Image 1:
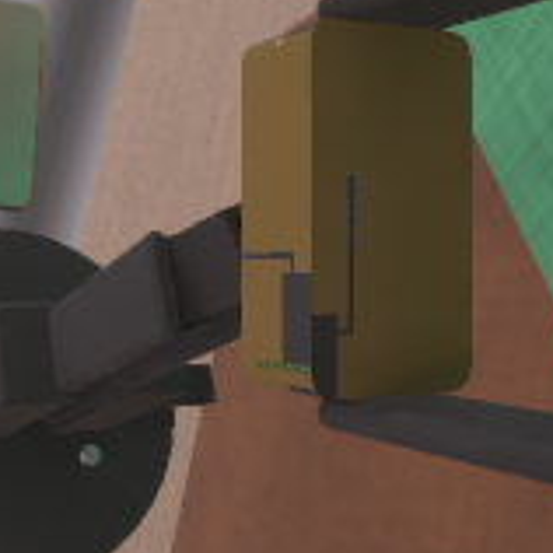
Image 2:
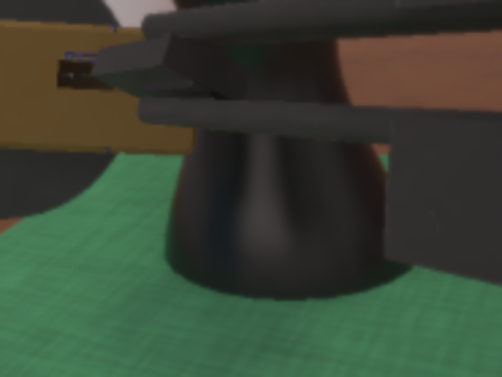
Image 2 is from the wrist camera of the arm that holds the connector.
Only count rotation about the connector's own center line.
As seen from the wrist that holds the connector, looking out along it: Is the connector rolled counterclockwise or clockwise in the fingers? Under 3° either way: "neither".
Clockwise
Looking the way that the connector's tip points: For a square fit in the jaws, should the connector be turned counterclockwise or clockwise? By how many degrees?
Counterclockwise, 20°
